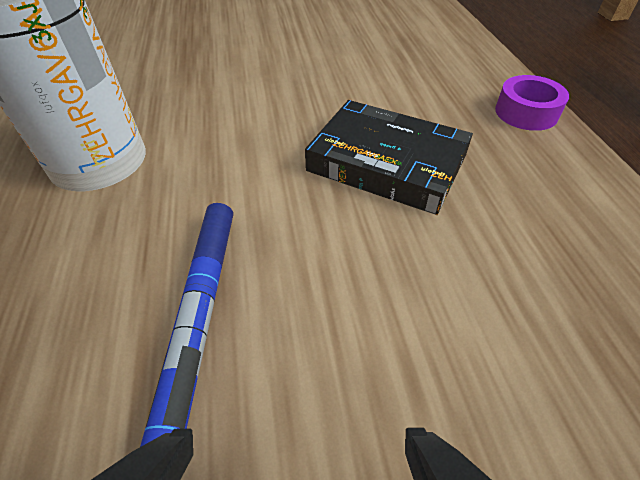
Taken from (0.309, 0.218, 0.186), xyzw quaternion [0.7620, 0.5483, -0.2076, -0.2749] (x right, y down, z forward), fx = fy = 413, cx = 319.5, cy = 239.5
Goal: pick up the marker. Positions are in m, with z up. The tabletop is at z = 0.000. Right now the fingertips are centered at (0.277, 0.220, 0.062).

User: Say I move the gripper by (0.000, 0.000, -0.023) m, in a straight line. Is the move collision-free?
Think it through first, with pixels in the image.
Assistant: Path of the gripper's tip: (298, 441) to (302, 460)
Height above the table: 0.062 m to 0.039 m
Nothing is in the way.
Answer: Yes

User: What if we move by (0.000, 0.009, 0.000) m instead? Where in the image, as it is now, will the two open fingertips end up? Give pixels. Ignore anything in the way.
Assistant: (226, 431) and (434, 430)

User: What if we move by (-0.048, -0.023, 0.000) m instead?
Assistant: (107, 321) and (280, 320)
